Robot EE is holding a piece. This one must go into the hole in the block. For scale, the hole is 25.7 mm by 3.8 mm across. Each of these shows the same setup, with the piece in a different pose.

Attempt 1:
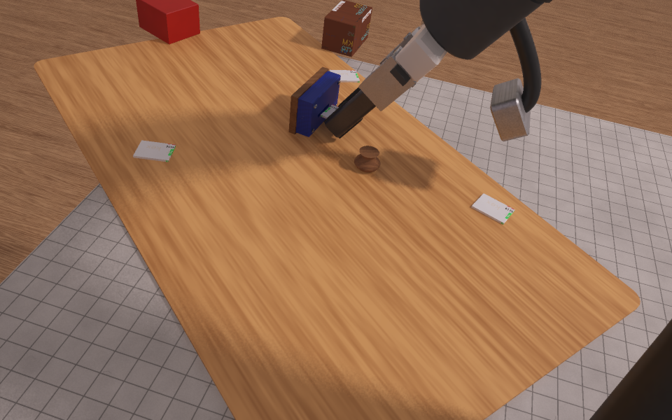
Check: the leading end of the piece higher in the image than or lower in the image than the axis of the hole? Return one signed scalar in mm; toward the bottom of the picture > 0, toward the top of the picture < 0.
-1.3
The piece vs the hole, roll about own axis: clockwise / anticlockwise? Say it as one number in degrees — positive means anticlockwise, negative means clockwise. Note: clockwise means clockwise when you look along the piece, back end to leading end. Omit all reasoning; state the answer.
0
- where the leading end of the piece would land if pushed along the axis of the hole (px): (324, 109)
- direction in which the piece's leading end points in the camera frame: [-0.86, -0.41, 0.29]
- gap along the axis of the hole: 2.2 mm

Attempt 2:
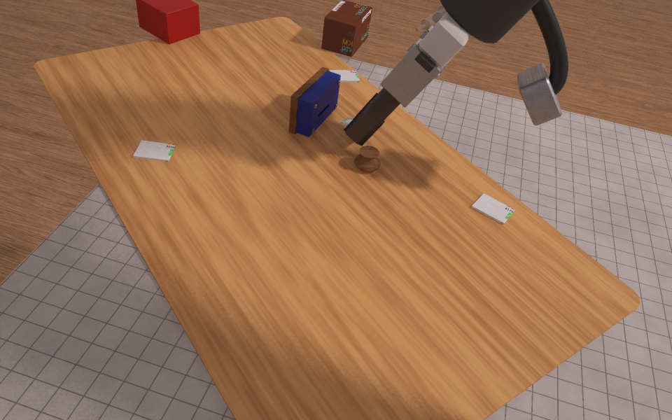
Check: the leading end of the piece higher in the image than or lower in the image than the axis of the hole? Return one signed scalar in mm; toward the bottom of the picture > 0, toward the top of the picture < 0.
2.1
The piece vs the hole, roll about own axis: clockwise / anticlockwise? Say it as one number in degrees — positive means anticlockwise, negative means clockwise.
-19
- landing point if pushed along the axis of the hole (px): (319, 111)
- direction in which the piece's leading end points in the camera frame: [-0.92, -0.33, 0.22]
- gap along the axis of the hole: 26.9 mm

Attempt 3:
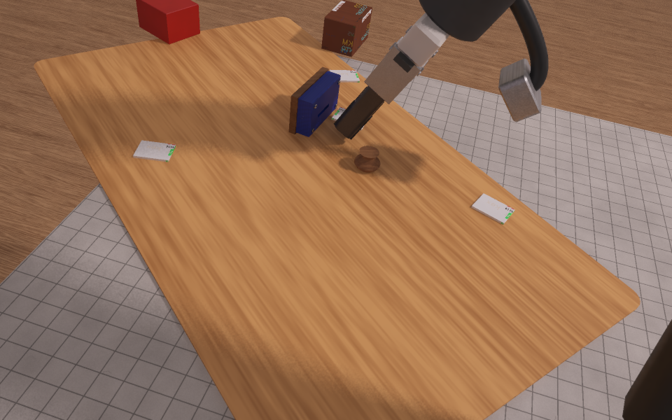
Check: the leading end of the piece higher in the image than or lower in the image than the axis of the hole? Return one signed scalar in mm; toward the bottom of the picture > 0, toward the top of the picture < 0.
-1.8
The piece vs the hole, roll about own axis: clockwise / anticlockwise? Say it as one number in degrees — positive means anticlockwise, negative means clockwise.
-2
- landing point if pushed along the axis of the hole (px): (324, 109)
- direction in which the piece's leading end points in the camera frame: [-0.92, -0.37, 0.16]
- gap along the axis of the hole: 12.7 mm

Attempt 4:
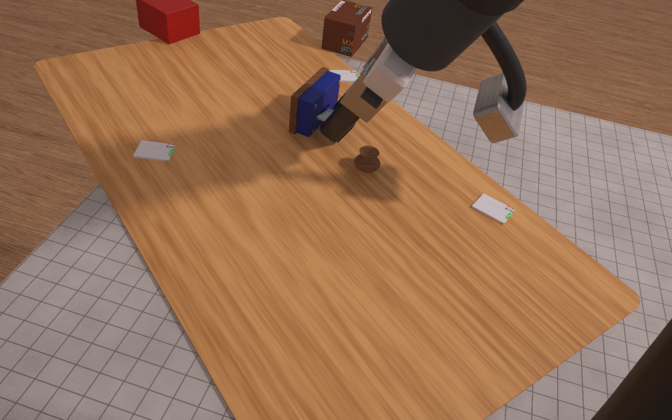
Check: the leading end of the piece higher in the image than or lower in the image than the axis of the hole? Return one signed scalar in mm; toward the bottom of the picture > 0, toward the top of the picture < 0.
2.9
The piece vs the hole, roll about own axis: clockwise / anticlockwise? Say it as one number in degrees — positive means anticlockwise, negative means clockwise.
-6
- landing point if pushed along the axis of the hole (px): (321, 112)
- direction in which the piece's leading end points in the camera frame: [-0.86, -0.40, 0.32]
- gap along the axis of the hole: 1.2 mm

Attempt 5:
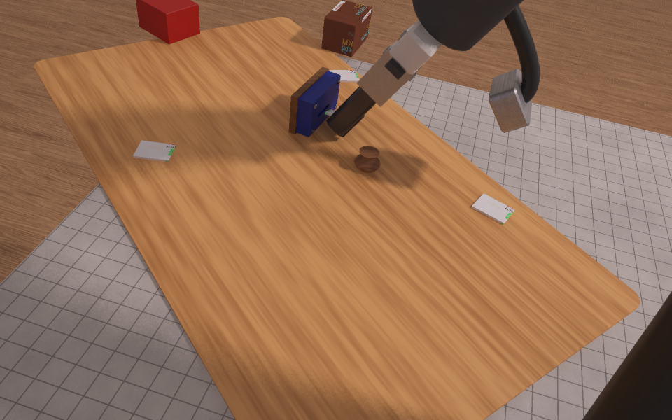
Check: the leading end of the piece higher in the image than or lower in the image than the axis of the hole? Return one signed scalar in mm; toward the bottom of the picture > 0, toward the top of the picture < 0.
-0.6
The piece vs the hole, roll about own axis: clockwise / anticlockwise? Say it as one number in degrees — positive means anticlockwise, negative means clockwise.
-24
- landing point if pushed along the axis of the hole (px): (323, 109)
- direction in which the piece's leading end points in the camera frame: [-0.93, -0.34, 0.10]
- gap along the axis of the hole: 4.6 mm

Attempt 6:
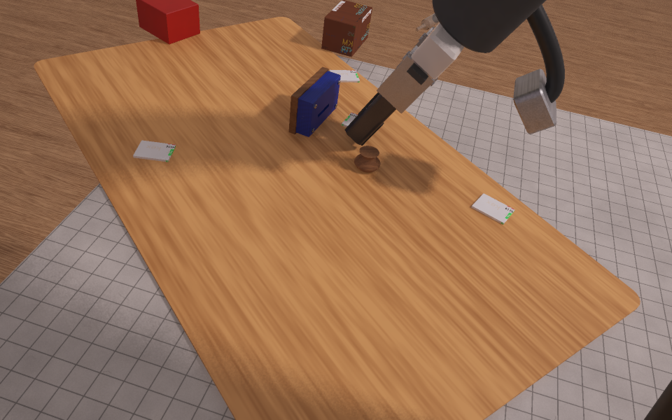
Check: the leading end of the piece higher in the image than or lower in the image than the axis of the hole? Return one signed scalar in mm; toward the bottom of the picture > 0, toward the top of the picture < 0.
0.0
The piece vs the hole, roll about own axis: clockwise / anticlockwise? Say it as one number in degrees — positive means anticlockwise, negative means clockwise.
0
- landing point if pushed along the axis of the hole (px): (323, 110)
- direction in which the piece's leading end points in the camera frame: [-0.90, -0.36, 0.25]
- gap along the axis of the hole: 25.5 mm

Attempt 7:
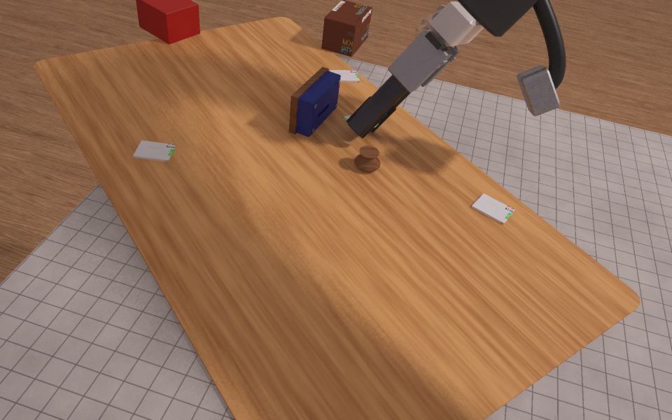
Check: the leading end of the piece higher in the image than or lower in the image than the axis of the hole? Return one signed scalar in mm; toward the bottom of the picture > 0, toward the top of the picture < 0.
-1.5
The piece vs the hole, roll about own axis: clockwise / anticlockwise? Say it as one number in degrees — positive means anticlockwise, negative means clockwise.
-25
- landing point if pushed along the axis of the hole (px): (324, 109)
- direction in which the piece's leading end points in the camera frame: [-0.94, -0.29, 0.16]
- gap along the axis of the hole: 23.8 mm

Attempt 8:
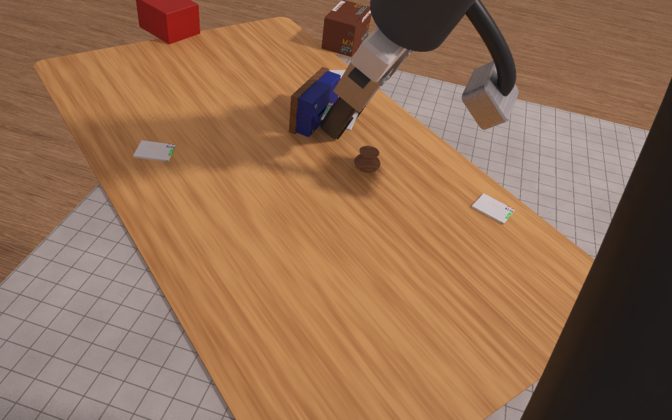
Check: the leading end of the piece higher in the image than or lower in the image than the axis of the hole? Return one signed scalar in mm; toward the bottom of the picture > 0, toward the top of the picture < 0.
0.1
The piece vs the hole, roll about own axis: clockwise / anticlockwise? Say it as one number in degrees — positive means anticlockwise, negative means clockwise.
17
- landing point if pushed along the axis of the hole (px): (323, 110)
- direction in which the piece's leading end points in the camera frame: [-0.94, -0.34, 0.09]
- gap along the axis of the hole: 1.5 mm
